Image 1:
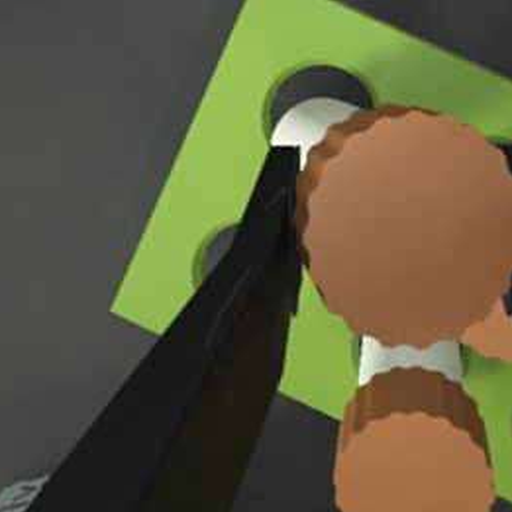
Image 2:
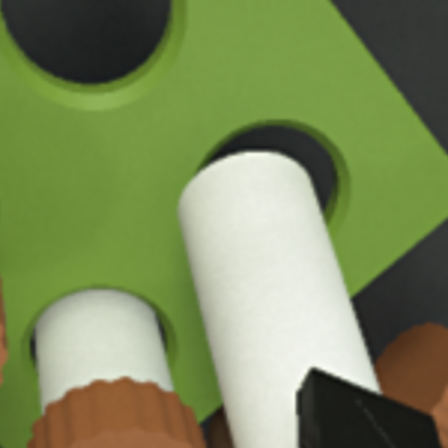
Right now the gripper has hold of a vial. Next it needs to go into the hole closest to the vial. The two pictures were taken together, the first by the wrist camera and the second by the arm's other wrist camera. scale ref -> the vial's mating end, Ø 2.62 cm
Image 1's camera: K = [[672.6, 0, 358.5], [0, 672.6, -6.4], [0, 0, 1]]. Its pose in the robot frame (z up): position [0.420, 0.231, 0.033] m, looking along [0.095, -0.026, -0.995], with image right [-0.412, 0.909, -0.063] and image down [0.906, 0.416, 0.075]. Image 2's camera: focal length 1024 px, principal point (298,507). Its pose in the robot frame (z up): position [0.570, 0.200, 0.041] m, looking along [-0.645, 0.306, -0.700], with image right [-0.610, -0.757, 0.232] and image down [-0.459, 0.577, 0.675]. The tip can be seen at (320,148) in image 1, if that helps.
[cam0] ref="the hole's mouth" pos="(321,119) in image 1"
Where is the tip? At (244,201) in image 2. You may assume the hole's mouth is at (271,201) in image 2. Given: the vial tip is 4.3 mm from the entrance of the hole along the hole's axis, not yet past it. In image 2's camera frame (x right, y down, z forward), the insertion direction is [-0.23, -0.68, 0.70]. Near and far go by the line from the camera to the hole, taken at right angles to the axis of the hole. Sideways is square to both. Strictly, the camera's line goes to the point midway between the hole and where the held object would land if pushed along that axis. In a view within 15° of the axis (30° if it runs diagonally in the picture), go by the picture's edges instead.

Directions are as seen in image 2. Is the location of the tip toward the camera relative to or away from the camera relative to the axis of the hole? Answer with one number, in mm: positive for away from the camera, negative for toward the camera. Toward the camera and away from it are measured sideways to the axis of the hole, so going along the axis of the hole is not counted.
-4.7
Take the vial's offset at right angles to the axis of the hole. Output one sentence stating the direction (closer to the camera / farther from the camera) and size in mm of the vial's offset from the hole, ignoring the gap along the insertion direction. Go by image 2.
The vial is 4.7 mm closer to the camera.
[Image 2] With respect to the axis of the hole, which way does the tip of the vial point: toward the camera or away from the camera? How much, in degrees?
Toward, 18°
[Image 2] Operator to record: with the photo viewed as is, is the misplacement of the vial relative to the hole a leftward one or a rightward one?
Leftward
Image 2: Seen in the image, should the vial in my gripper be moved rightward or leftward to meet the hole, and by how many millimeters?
Rightward, 4.7 mm
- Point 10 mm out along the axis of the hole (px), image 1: (317,129)
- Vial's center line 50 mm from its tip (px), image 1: (365,184)
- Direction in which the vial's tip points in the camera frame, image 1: [-0.22, 0.09, 0.97]
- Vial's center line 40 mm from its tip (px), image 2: (293,372)
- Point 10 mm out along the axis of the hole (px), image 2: (282,225)
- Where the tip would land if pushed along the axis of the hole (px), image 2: (240,191)
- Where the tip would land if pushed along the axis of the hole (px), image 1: (322,143)
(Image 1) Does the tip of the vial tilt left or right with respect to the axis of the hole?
Left
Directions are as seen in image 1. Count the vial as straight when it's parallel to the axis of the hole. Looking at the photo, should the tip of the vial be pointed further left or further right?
It should be pointed further right.
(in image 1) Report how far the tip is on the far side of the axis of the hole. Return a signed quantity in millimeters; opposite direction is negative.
6.1
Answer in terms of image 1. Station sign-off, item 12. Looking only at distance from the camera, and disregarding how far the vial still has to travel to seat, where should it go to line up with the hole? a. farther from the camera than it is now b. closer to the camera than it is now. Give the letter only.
b
